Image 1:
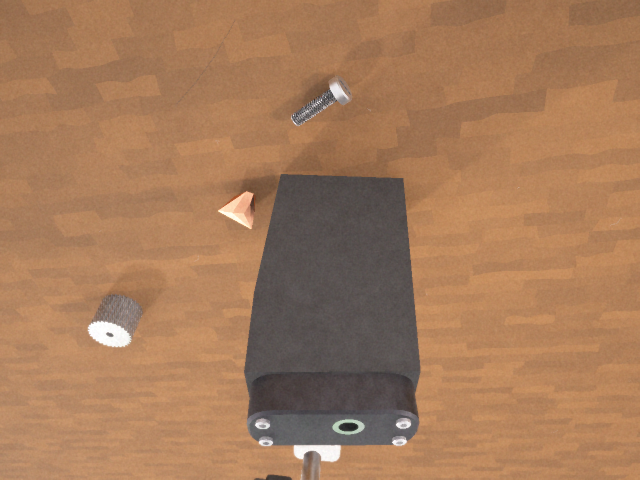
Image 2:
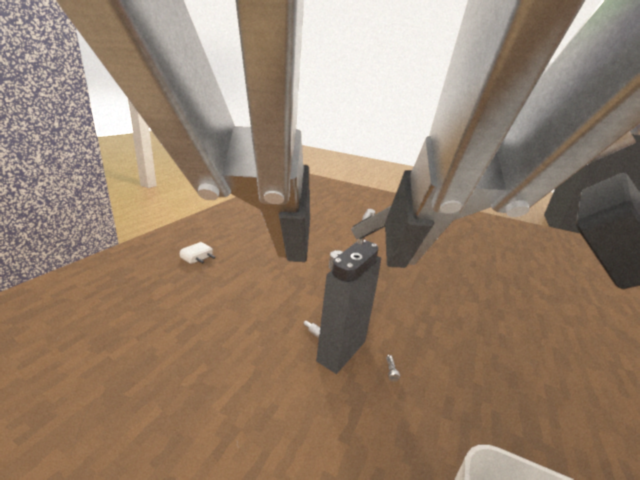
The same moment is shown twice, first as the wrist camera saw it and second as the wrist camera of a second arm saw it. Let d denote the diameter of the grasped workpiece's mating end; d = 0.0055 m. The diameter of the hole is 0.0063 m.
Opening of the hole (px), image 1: (348, 426)
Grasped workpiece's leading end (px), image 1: (312, 454)
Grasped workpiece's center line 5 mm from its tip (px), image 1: (311, 469)
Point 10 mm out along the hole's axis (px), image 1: (350, 459)
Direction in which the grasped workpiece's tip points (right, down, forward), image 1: [0.09, -0.55, 0.83]
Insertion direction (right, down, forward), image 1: [0.00, -0.69, 0.73]
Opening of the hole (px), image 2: (356, 256)
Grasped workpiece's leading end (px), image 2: (359, 243)
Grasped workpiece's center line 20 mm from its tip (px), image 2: (366, 224)
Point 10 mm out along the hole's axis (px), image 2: (357, 246)
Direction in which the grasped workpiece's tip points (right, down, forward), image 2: [-0.23, 0.83, 0.51]
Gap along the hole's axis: 6.6 mm
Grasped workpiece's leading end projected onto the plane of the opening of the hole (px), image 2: (358, 249)
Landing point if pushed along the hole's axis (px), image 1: (312, 433)

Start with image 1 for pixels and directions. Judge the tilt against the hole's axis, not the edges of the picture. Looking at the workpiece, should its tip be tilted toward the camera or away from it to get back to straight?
toward

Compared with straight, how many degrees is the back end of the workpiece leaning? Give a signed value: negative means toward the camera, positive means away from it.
-9.7°

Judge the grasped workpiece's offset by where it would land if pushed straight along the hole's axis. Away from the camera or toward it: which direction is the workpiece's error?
Away from the camera.

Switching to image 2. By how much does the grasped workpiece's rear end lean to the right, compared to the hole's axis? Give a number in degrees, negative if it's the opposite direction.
10.8

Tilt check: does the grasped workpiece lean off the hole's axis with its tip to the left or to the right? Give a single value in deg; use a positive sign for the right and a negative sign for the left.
-10.8
